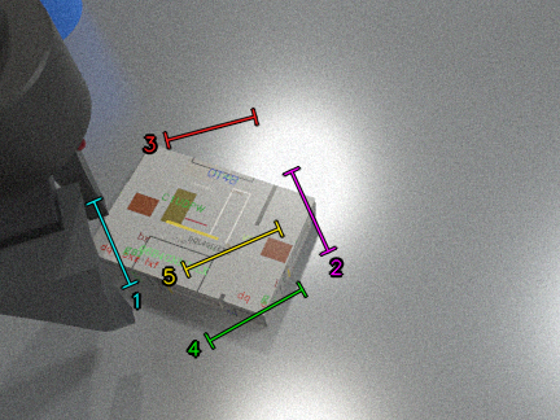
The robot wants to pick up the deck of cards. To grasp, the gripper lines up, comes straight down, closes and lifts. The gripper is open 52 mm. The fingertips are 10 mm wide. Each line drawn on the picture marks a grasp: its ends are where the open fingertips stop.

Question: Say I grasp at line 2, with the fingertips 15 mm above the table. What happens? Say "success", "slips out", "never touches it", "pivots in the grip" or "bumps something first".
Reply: slips out
